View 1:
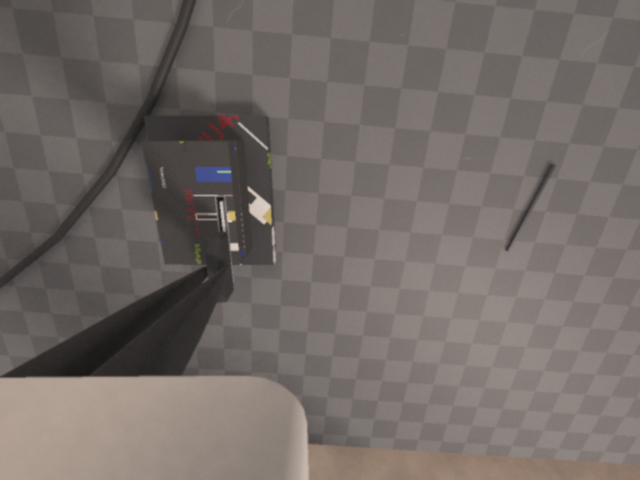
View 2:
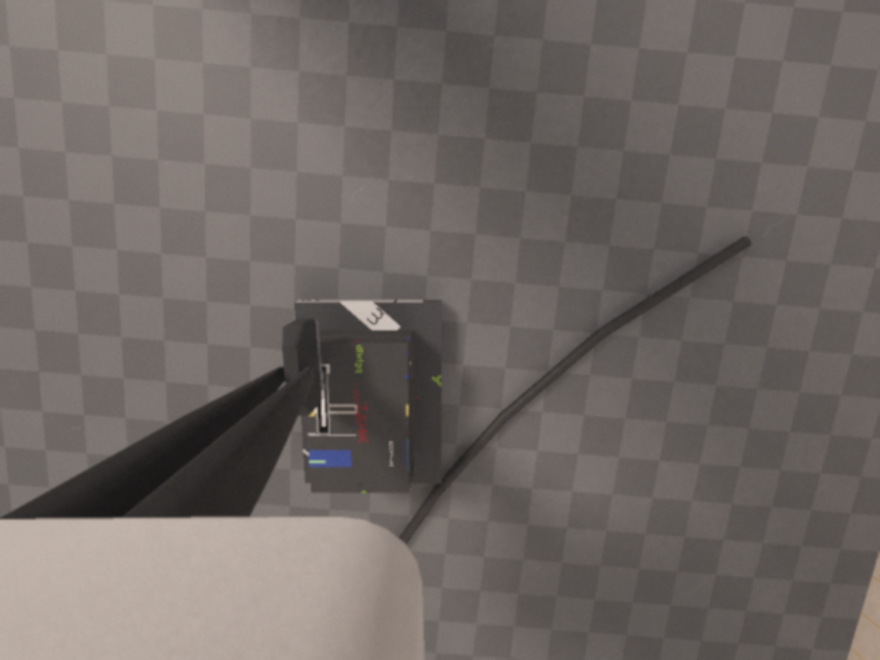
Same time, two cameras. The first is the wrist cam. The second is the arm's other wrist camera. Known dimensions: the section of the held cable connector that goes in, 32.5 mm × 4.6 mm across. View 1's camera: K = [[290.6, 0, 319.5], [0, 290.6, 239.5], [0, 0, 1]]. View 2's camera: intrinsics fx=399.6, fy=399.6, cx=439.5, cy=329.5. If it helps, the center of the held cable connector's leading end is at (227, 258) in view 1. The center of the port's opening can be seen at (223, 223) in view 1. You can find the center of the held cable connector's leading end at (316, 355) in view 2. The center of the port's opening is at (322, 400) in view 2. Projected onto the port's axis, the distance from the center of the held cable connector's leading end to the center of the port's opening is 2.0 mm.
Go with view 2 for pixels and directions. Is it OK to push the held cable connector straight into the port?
No. Swing the held cable connector's rear end 3° up in the image, pivoting on its leading end. Shift the held cable connector 1.2 mm right and 21.9 mm down in the image. Then slide it straight in.
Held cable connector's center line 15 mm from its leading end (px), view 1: (220, 266)
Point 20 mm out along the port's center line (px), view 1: (211, 233)
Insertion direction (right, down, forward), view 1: [0.00, -0.33, 0.94]
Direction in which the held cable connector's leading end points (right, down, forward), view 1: [-0.02, -0.28, 0.96]
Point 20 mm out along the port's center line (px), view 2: (308, 416)
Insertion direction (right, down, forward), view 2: [0.00, -0.17, 0.99]
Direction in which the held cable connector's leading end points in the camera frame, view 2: [0.03, -0.22, 0.97]
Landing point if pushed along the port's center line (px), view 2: (317, 354)
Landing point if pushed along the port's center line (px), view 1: (228, 256)
